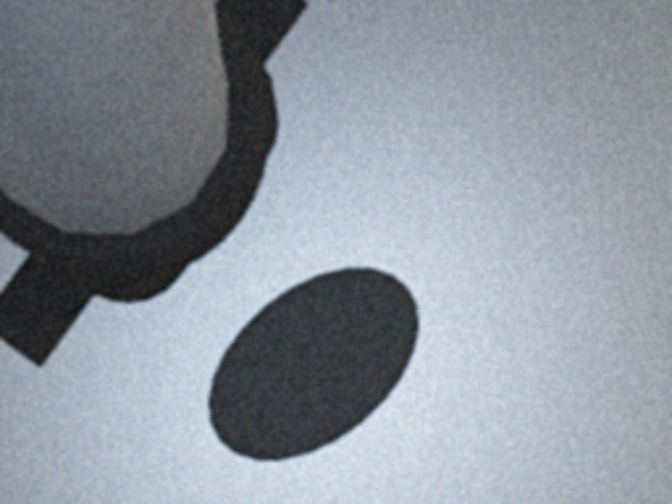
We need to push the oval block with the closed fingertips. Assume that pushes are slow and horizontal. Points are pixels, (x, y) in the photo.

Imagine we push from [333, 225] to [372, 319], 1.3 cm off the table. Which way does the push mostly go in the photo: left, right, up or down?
down

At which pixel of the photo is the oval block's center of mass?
[314, 364]

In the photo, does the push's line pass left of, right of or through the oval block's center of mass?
Right of it

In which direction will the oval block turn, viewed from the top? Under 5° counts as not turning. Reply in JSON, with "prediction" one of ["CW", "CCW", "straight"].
{"prediction": "CW"}
